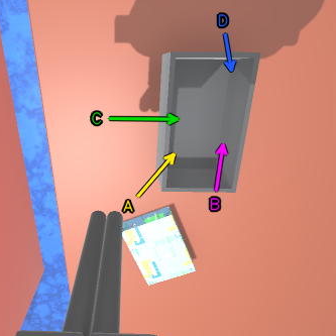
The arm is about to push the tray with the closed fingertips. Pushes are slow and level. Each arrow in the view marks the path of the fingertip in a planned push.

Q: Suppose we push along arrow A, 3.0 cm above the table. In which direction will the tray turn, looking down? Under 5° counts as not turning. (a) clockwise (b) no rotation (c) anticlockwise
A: c
